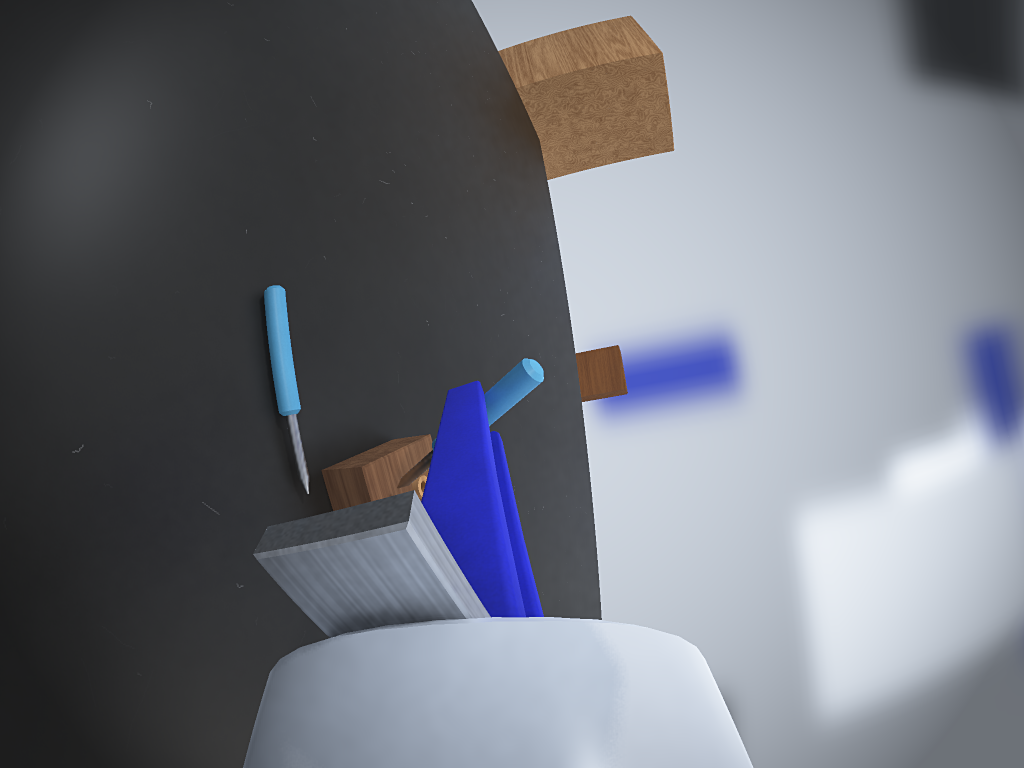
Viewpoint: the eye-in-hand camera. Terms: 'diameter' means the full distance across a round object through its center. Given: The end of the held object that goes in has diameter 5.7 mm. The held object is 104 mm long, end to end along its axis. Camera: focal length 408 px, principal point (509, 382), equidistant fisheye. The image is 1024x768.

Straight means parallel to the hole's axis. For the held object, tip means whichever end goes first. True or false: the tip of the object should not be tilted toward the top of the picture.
False

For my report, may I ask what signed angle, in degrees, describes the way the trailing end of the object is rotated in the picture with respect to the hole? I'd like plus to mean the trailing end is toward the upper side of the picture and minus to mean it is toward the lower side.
+22.9°

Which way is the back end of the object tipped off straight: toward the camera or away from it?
The back end is tipped toward the camera.

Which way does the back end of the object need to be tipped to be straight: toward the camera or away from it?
The back end needs to be tipped away from the camera.

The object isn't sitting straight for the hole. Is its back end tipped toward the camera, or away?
Toward

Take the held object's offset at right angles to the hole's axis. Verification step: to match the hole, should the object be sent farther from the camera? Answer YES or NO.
YES

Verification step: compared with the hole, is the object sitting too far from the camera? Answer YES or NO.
NO
